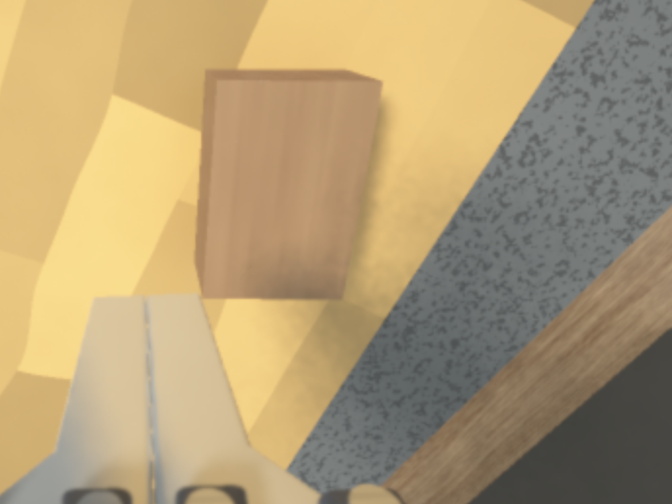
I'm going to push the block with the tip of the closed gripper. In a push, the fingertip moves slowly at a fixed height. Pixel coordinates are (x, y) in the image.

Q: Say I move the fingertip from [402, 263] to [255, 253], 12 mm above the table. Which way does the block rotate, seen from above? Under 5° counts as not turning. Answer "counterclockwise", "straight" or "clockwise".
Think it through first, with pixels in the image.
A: In the image, it goes mostly left.
The center of mass is at [274, 185].
The push's line passes below the center of mass.
Pushing left, below the center of mass, turns it clockwise.
Answer: clockwise
